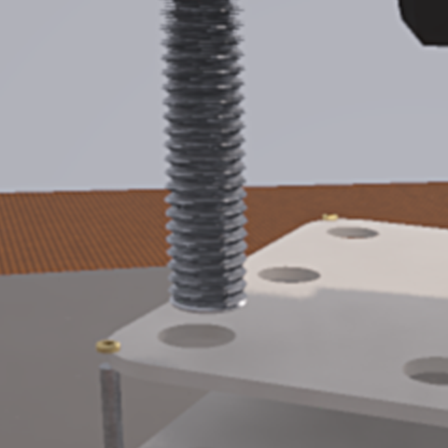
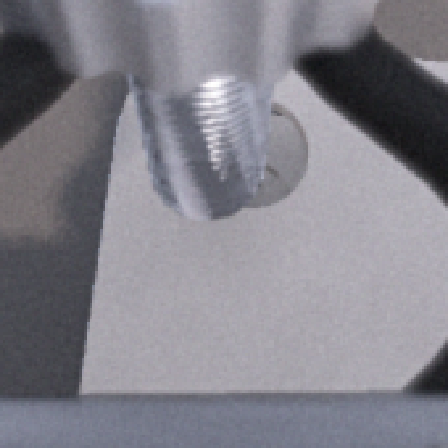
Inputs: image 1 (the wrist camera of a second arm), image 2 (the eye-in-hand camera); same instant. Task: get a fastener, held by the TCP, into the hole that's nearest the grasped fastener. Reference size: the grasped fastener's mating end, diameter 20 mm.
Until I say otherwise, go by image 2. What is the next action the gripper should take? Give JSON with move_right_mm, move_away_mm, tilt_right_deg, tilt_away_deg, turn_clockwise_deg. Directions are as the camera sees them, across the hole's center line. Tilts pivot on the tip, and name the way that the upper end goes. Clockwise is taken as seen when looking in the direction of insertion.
{"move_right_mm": 7.5, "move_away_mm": 6.9, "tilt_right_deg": 1, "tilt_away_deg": 0, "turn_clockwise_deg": 0}
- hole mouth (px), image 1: (196,335)
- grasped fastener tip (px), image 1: (208,303)
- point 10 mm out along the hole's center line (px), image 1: (196,299)
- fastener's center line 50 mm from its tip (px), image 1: (203,102)
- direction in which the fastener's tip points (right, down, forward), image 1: [-0.05, 0.92, 0.39]
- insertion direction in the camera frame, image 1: [-0.05, 0.93, 0.37]
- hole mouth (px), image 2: (251,150)
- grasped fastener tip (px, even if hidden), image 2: (207,164)
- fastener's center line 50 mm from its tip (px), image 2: (200,51)
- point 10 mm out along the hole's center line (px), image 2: (253,132)
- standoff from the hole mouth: 12.1 mm
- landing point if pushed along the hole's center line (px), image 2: (207,185)
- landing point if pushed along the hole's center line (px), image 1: (209,347)

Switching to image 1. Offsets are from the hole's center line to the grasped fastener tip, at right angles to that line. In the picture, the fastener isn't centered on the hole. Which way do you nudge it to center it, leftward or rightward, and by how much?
Leftward, 3.2 mm

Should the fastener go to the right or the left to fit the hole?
It should go to the left.
